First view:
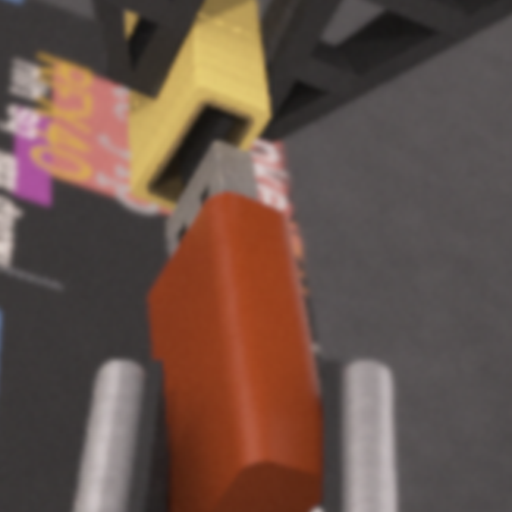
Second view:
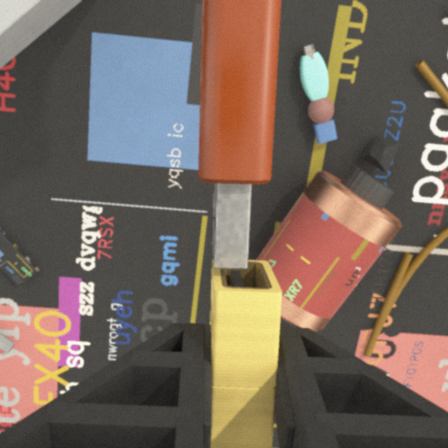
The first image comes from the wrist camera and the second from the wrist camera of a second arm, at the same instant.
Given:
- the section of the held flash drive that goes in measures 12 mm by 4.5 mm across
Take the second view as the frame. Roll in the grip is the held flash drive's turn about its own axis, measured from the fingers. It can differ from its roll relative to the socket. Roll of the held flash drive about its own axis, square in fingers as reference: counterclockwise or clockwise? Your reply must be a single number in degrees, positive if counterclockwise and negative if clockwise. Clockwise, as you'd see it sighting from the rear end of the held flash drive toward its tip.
-29
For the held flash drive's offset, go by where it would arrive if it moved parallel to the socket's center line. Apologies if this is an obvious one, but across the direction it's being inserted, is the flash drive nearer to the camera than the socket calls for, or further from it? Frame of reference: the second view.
further
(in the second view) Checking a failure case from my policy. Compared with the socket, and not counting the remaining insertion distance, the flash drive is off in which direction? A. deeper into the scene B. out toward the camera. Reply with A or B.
A
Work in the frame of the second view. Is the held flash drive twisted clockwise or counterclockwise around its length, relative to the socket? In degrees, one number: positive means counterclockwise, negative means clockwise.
+1
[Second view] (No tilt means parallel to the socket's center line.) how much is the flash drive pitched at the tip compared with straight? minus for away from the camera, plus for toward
-3°
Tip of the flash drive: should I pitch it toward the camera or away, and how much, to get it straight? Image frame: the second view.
Toward, 3°
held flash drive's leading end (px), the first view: (208, 187)
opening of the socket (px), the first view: (199, 154)
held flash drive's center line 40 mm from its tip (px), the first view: (243, 455)
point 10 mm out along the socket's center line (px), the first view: (204, 215)
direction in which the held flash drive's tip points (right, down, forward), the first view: [-0.13, -0.58, 0.80]
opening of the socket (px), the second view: (243, 274)
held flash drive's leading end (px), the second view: (228, 256)
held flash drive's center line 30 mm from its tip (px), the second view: (237, 39)
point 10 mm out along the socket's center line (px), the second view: (247, 204)
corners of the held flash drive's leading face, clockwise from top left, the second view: (211, 244), (240, 245), (247, 270), (214, 269)
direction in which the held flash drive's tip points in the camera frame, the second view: [-0.02, 0.97, 0.24]
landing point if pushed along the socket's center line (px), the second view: (227, 269)
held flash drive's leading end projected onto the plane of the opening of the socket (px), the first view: (207, 176)
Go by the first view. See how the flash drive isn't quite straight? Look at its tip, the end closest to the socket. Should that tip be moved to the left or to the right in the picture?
Right
